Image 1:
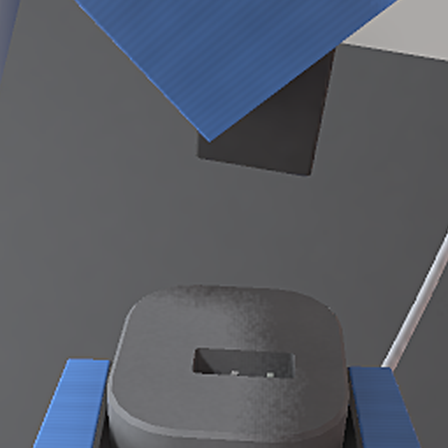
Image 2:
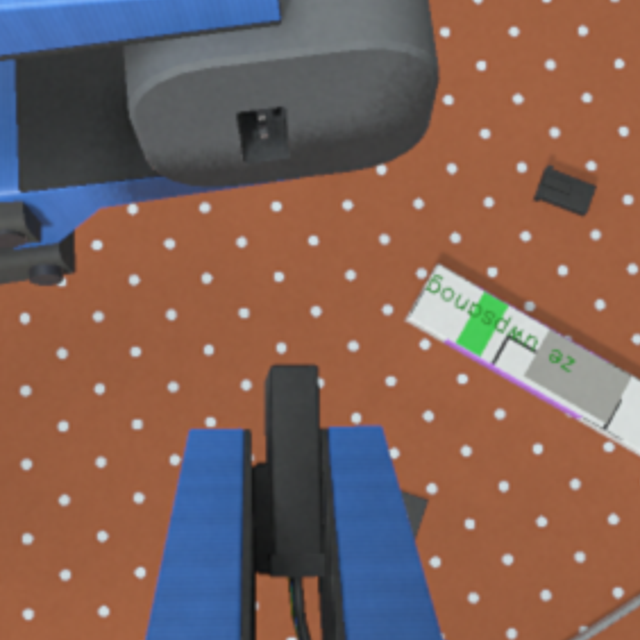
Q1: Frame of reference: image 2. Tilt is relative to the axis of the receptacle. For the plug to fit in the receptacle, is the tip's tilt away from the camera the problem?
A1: No

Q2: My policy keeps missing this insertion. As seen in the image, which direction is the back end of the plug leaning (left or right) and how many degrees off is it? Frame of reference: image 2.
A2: Left, 5 degrees

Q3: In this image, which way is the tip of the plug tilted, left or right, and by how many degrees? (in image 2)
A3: Right, 5 degrees

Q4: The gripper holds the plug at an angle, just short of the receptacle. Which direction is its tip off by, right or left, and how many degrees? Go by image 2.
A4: Right, 5 degrees
